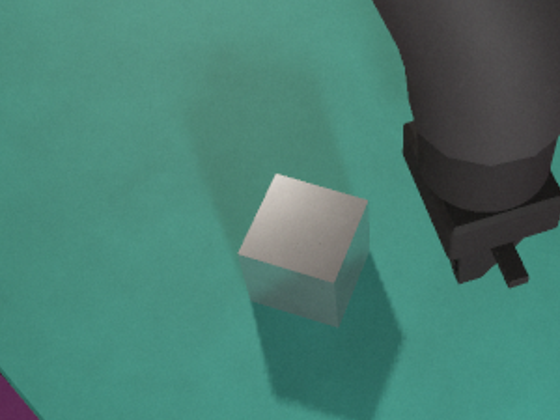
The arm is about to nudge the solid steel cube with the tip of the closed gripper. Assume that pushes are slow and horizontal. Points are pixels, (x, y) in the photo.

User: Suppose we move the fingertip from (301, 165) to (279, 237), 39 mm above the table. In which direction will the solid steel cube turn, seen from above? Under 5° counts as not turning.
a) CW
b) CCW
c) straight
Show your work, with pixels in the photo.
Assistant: In the photo, it goes mostly down.
The center of mass is at (307, 251). Projected to the push's height, it's at (306, 242).
The push's line passes left of the center of mass.
Pushing down, left of the center of mass, turns it counterclockwise.
Answer: b
